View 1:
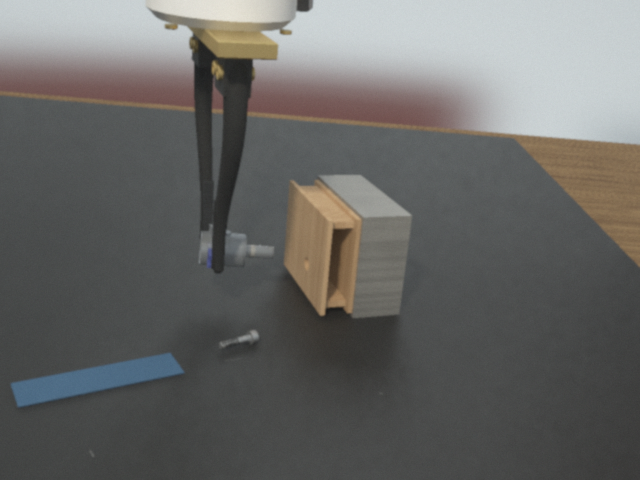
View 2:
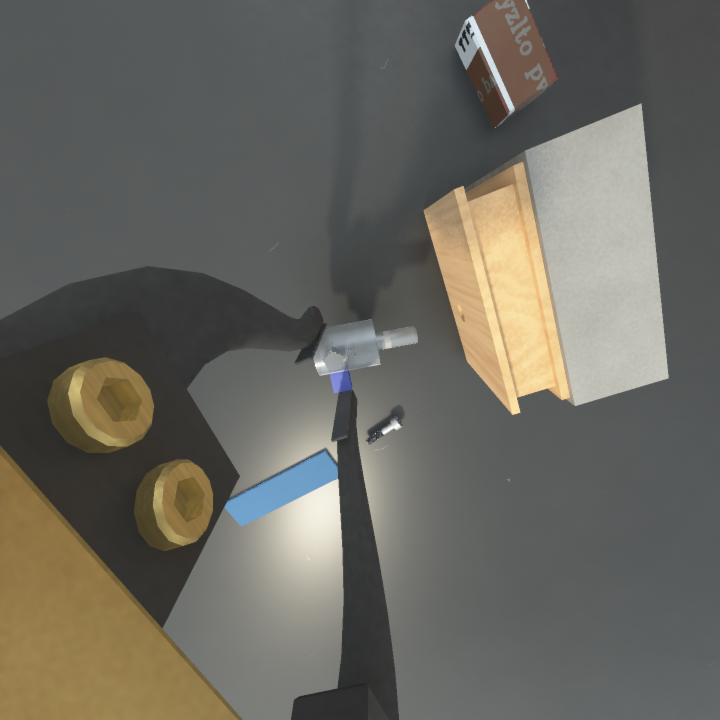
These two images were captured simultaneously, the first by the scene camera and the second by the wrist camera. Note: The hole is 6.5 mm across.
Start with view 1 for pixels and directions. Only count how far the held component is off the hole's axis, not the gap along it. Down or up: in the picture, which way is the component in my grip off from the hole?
up
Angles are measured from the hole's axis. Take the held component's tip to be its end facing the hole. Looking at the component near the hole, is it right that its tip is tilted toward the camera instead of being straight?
Yes
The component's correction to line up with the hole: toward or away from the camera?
Away
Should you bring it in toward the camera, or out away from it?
Out away from it
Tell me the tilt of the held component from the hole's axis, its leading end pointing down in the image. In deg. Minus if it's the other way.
7
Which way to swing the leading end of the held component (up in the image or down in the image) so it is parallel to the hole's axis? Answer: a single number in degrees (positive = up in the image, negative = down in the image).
7
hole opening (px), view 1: (306, 264)
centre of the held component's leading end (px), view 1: (273, 252)
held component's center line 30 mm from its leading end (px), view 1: (208, 248)
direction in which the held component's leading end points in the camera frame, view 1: [0.98, 0.07, 0.19]
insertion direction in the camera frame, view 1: [0.94, -0.04, 0.33]
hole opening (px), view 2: (461, 313)
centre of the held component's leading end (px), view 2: (416, 334)
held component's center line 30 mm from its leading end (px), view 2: (326, 351)
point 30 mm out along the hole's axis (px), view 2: (377, 342)
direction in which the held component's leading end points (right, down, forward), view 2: [0.98, -0.18, -0.03]
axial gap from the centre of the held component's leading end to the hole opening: 17 mm
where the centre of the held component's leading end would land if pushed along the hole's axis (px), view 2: (466, 316)
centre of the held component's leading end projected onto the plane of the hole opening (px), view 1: (307, 250)
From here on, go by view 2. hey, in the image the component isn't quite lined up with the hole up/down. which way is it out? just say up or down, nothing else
down
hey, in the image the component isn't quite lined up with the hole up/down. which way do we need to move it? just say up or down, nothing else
up
